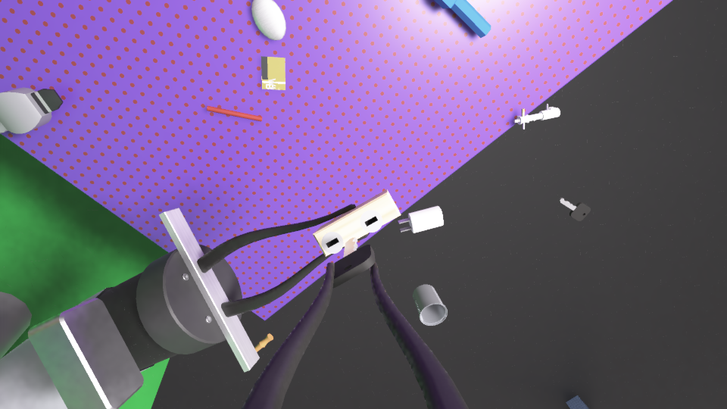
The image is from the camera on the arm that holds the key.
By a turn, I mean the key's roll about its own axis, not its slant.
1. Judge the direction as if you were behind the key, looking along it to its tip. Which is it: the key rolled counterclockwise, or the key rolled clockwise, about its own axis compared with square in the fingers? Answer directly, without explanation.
Counterclockwise
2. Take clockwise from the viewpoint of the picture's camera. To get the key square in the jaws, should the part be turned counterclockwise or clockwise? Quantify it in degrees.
30° clockwise
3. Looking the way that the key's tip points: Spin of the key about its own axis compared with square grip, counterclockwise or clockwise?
Counterclockwise
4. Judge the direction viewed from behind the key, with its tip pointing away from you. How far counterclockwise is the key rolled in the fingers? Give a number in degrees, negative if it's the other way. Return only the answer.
30
